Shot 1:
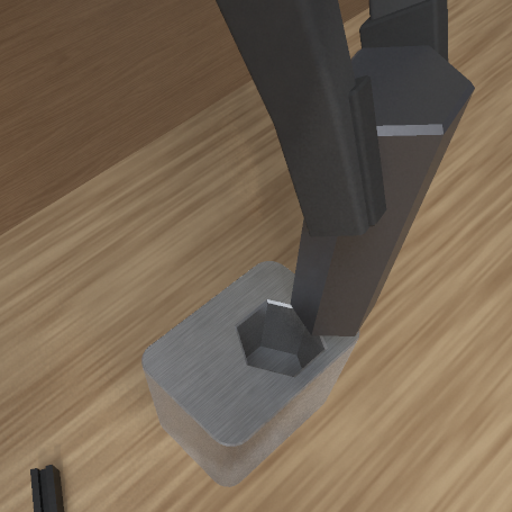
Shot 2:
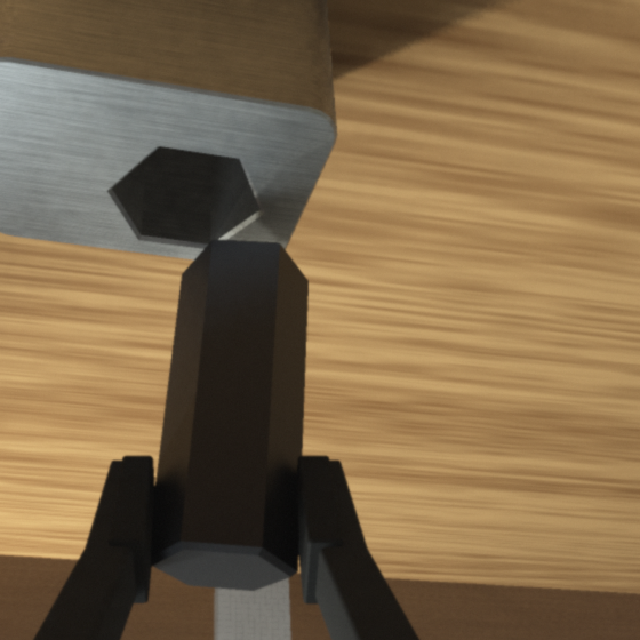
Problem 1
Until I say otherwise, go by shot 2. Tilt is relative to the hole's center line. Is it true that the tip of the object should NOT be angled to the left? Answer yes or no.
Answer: no

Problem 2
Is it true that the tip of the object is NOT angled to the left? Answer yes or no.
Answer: yes

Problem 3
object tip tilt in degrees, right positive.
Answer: 4

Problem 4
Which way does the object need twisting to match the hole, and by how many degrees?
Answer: Clockwise, 13°

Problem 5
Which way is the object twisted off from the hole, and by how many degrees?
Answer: Counterclockwise, 13°

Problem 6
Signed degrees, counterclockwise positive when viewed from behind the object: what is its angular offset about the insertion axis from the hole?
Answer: +13

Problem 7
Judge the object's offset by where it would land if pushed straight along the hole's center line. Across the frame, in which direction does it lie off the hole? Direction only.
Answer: right

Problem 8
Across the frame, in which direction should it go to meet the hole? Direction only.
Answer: left

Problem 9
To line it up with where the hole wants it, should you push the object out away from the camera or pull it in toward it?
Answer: Pull in
